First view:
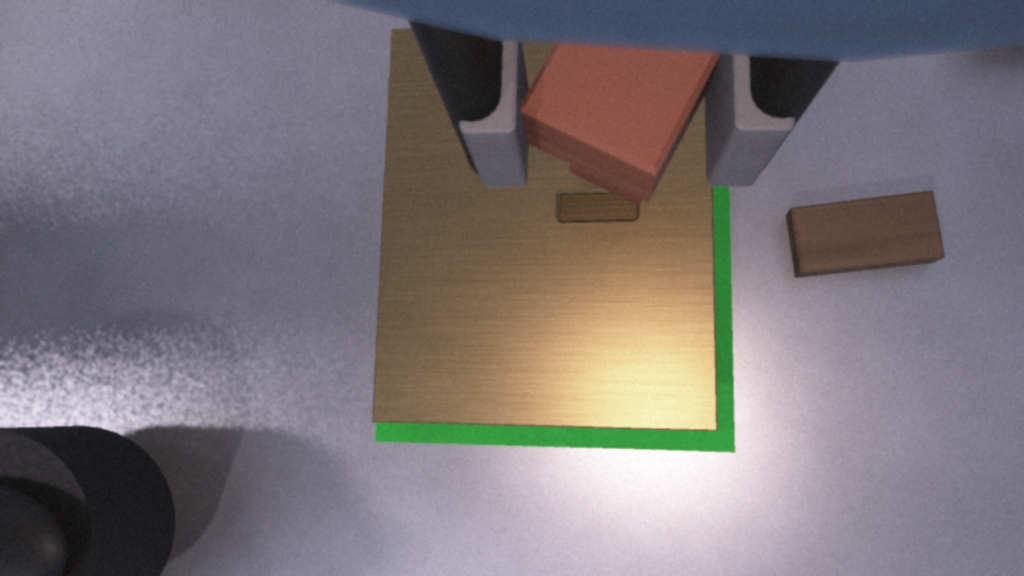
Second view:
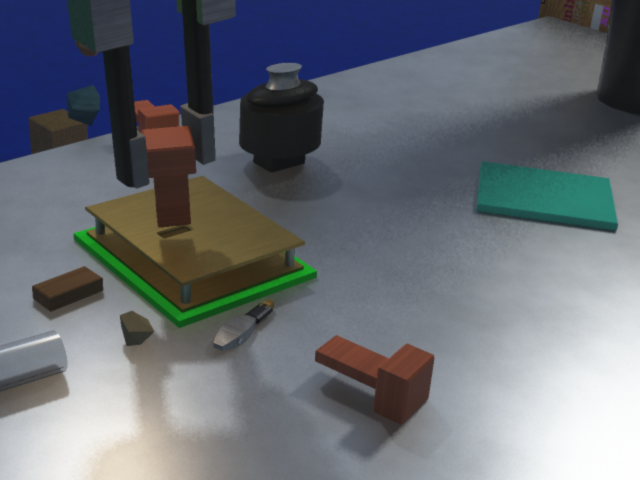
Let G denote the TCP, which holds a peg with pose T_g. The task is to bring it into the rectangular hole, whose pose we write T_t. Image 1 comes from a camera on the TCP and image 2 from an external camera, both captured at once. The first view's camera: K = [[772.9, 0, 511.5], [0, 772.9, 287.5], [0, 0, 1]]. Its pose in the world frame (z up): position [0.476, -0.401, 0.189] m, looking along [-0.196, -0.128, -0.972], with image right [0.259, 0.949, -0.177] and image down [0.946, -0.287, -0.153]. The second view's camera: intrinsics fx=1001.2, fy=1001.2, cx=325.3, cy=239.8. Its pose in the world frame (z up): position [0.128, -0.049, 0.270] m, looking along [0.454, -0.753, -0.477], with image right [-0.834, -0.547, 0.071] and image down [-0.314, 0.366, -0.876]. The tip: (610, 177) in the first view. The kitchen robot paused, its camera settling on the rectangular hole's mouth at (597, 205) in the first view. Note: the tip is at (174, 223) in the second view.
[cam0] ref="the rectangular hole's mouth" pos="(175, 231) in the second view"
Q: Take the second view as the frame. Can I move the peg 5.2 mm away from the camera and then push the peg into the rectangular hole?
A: Not yet. Swing the peg's top 4° right and 4° away from the camera, pivoting on its tip. Twist it 27° counterclockwise, as seen from its top. Then make that move, and push it straight in.
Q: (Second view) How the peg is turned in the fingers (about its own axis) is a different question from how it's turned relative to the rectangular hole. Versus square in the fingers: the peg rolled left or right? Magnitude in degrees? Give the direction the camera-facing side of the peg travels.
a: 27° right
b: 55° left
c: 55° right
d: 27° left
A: d
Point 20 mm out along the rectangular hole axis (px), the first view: (590, 179)
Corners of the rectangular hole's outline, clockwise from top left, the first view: (559, 192), (635, 190), (635, 217), (559, 219)
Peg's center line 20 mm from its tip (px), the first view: (613, 143)
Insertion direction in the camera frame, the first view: [0.18, 0.15, 0.97]
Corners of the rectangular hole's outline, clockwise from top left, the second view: (157, 232), (185, 224), (192, 229), (164, 237)
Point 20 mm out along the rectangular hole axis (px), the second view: (175, 196)
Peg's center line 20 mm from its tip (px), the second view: (171, 189)
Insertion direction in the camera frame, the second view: [-0.07, 0.88, 0.48]
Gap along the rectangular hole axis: 7.2 mm
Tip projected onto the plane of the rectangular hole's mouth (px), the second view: (174, 235)
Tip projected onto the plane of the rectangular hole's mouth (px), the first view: (611, 186)
